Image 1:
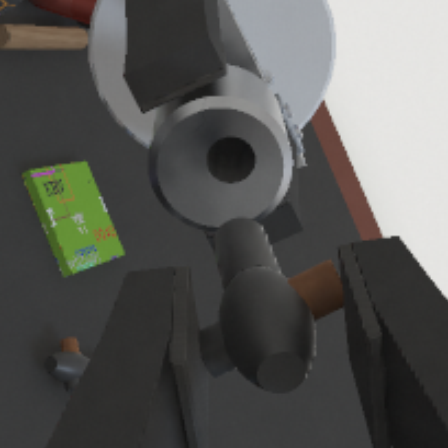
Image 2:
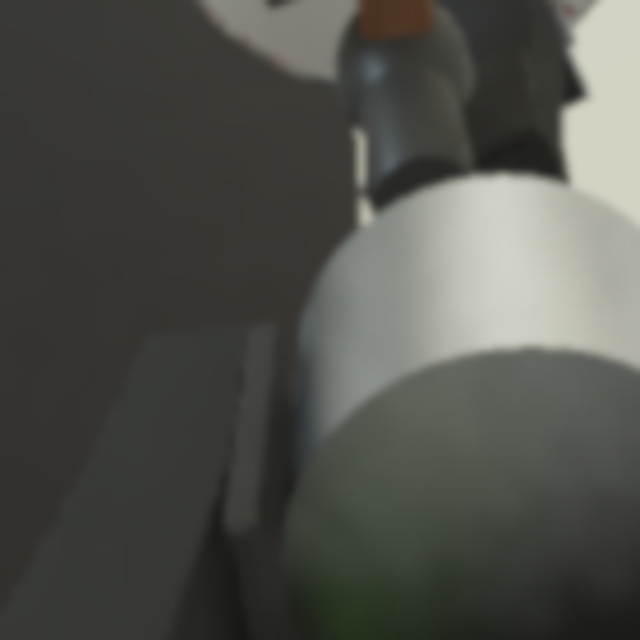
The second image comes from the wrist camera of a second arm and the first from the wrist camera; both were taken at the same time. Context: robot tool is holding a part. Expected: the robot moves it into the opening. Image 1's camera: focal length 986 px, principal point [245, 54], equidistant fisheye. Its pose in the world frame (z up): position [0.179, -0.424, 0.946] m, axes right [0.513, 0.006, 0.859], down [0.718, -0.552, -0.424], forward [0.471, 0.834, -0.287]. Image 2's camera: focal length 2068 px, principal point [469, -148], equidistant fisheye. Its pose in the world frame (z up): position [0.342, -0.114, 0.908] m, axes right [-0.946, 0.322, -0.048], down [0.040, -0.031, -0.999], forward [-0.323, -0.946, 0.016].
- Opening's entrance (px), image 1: [231, 160]
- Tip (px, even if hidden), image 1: [239, 241]
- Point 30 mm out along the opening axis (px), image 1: [235, 212]
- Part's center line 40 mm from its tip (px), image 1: [274, 349]
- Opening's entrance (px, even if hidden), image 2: [502, 316]
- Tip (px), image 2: [425, 203]
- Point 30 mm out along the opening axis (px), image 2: [484, 179]
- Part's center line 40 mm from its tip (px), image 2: [398, 44]
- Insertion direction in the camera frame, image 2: [0.04, 0.20, -0.98]
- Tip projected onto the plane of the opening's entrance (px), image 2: [433, 344]
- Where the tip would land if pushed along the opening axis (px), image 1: [235, 185]

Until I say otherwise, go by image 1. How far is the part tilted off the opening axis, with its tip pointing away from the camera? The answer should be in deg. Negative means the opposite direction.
-1

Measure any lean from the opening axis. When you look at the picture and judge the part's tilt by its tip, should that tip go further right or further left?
The tip should go further right.

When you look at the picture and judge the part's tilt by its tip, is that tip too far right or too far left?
The tip is too far left.

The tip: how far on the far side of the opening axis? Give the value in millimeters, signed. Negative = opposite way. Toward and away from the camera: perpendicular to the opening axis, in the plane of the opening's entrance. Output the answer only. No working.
5.8

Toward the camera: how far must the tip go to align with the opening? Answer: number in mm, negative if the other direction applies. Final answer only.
5.8

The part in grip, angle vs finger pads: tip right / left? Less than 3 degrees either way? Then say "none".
Left

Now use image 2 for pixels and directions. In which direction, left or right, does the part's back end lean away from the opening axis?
Left

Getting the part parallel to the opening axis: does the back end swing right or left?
Right
